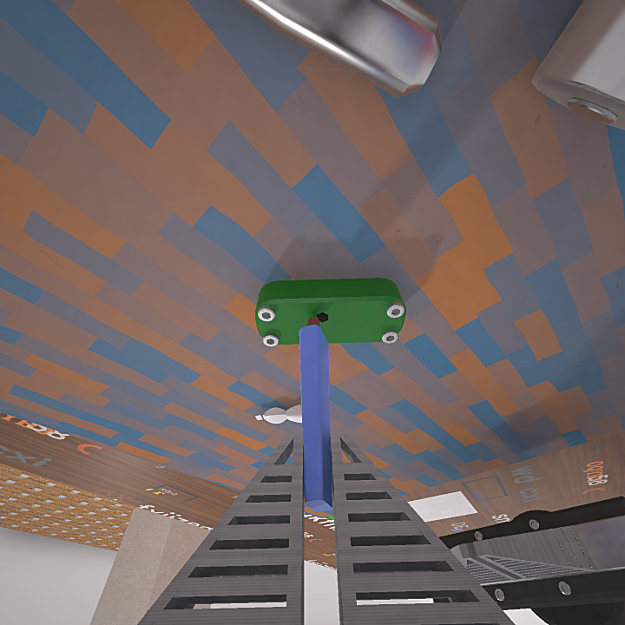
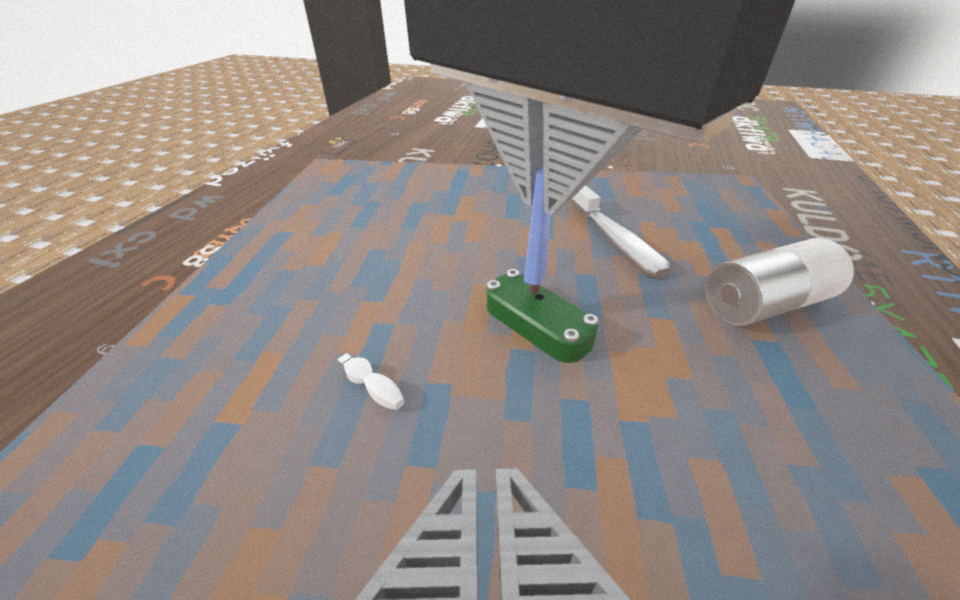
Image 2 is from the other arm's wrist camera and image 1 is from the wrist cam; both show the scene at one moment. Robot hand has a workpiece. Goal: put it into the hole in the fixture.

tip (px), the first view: x=313, y=320
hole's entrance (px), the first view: x=322, y=317
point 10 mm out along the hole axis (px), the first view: x=323, y=335
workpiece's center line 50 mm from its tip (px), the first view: x=317, y=446
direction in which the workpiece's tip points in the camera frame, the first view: [-0.02, -0.66, 0.75]
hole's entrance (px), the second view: x=539, y=296
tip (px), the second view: x=534, y=291
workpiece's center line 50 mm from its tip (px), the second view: x=542, y=201
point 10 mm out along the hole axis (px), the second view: x=541, y=281
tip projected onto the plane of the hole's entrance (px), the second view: x=534, y=293
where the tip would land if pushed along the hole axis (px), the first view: x=313, y=317

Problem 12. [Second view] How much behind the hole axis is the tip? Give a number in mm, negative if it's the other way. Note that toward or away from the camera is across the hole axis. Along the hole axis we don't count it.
2.1

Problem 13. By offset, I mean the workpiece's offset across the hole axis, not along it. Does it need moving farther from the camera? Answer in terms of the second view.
No.

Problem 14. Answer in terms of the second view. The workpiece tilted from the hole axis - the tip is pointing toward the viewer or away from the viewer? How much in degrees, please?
away, 1°

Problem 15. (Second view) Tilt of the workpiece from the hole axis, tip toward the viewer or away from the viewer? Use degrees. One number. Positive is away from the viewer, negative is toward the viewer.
1

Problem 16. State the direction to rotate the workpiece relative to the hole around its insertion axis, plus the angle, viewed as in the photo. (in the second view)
clockwise, 20°

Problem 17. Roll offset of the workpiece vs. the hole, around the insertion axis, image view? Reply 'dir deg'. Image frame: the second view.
ccw 20
